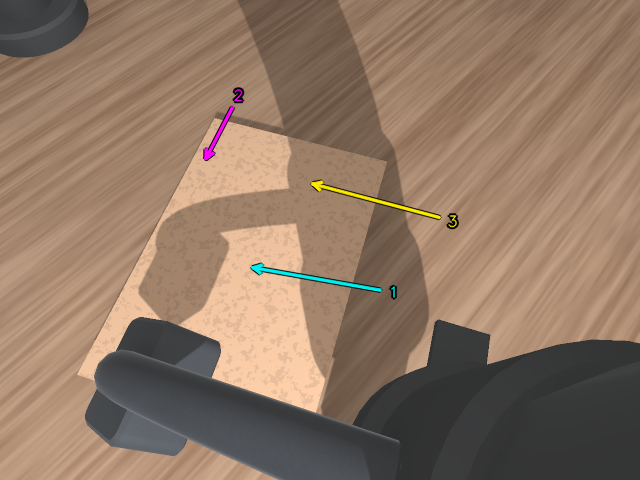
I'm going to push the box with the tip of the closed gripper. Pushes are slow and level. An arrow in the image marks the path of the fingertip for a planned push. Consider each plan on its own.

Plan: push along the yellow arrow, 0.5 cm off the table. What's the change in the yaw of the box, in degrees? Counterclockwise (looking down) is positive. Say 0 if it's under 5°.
23

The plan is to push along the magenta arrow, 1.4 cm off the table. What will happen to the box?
It slides, and turns counterclockwise by about 10° (seen from above).

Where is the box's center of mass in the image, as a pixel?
[254, 263]
